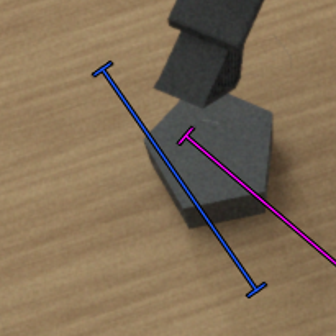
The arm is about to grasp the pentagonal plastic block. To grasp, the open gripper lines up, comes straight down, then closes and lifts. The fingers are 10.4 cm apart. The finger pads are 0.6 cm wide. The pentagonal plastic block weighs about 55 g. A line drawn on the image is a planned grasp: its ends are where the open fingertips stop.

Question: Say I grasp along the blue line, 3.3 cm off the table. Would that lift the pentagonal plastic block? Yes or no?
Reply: Yes
